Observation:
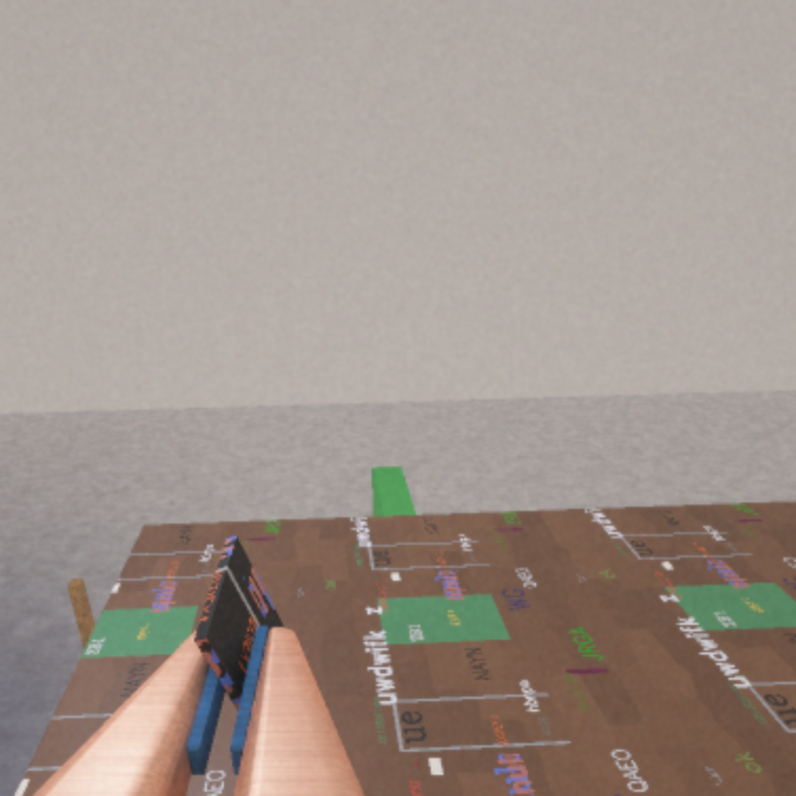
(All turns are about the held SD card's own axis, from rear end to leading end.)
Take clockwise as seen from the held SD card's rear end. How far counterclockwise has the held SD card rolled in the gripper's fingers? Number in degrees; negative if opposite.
+20
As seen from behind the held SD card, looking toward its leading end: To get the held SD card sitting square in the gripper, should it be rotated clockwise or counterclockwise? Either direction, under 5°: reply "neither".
Clockwise
